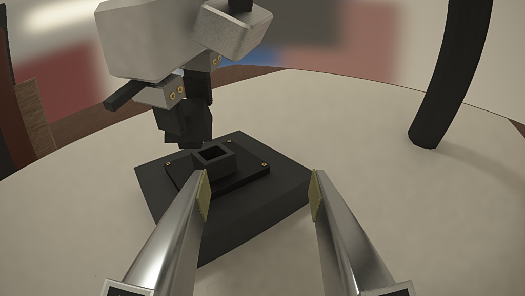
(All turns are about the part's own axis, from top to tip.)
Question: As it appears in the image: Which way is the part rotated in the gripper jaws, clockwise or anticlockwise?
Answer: anticlockwise
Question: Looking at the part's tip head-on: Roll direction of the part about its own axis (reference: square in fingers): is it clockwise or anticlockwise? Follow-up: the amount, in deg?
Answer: clockwise, 27°
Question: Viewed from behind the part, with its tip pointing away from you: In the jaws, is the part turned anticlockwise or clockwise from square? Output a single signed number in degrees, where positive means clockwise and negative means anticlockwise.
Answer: -27
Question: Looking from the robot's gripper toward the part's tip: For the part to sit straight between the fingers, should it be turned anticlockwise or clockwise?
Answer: clockwise
